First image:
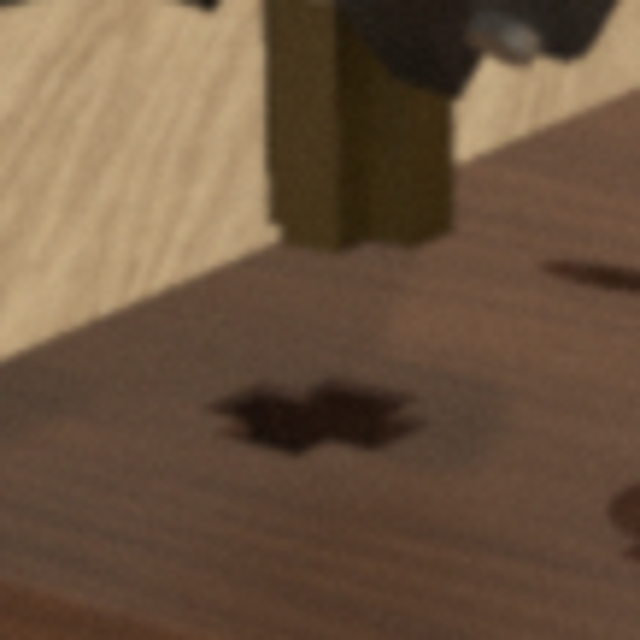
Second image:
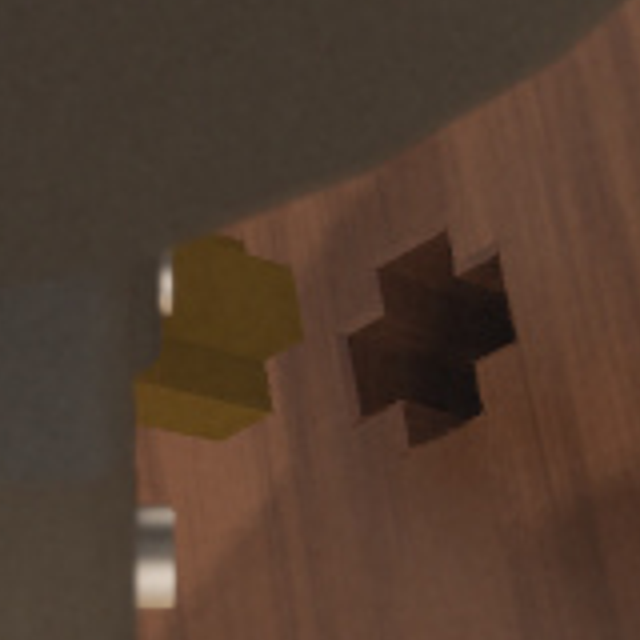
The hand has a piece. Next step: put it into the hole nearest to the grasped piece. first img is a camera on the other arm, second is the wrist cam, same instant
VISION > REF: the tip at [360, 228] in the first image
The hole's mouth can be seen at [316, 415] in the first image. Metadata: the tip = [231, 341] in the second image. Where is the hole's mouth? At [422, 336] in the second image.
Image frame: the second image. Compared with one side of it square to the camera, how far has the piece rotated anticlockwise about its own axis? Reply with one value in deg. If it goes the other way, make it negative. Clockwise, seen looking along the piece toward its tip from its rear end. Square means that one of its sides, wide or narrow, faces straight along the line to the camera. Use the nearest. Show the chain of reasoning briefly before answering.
Across its tip, its midline runs from [217, 257] to [246, 428]
Square to the camera, that would run from [255, 249] to [207, 432]
So it's rolled about 34° anticlockwise
Answer: +34
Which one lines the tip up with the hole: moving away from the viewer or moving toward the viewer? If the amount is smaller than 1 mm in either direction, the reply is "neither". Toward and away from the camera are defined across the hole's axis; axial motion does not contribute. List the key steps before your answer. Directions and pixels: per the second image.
The second image: tip at [231, 341], hole at [422, 336]
The first image: tip at [360, 228], hole at [316, 415]
Let g be the gap along the axis, d the offset away from the second image's camera, and s the offset downward in the second image
s ≈ 4.1 mm
In the second image it looks 11.7 mm out along the axis: 0.68 g + 0.73 d - 0.02 s = 11.7
In the first image it looks 3.1 mm across the axis (right is positive): 0.95 d - 0.31 s = 3.1
Solving: g = 12.4 mm, d = 4.6 mm
Answer: Toward
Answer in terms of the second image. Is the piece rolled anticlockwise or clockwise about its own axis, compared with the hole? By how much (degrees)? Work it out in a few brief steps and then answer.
Across its tip, its midline runs from [217, 257] to [246, 428]
Matched to the hole, that would run from [217, 257] to [246, 428]
So it's rolled about 0°
Answer: 0°
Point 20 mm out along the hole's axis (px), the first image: [314, 145]
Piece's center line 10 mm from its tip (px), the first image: [358, 91]
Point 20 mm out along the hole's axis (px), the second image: [209, 266]
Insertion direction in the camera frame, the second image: [0.73, 0.23, 0.64]
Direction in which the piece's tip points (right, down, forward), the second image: [0.74, 0.20, 0.65]
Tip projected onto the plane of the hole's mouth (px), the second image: [357, 378]
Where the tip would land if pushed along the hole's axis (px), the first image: [360, 390]
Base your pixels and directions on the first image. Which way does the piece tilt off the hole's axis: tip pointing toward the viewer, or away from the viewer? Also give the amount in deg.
1° toward
